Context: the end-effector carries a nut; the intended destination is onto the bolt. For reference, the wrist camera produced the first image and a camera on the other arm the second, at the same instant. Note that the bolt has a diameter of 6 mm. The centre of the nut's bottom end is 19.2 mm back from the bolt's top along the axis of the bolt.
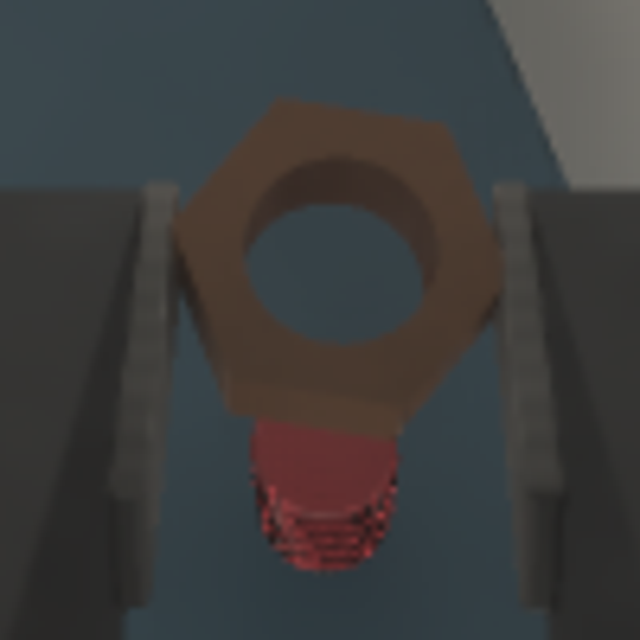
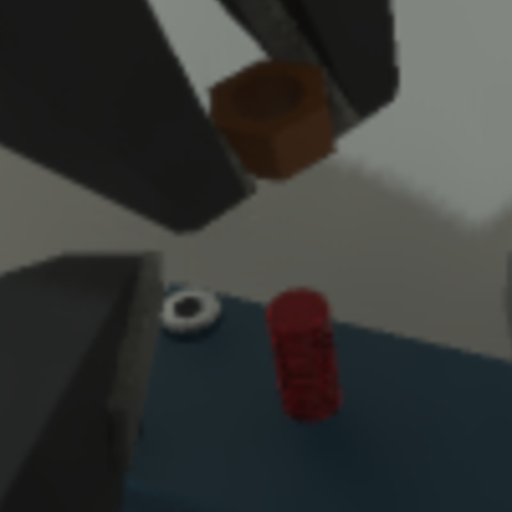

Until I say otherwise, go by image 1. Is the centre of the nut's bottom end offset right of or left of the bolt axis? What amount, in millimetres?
Right, 0.3 mm

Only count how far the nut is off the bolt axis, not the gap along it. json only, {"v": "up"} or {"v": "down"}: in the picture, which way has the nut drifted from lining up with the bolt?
{"v": "up"}

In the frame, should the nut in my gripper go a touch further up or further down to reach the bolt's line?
down

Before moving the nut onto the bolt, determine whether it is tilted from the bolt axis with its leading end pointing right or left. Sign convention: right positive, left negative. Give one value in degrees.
-3

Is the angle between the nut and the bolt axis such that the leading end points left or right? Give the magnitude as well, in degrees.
Left, 3°
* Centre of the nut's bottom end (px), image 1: (331, 292)
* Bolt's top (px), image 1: (324, 446)
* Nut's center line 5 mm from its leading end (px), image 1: (340, 250)
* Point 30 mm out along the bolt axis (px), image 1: (321, 231)
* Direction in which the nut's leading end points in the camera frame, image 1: [0.01, 0.30, 0.95]
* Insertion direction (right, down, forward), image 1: [0.07, 0.30, 0.95]
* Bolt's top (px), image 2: (297, 307)
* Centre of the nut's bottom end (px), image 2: (277, 144)
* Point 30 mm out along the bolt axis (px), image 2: (254, 30)
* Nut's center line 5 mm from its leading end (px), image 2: (267, 97)
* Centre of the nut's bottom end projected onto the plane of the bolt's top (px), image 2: (302, 314)
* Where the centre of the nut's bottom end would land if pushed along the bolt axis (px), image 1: (331, 420)

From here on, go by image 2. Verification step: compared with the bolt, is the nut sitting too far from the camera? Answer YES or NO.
NO
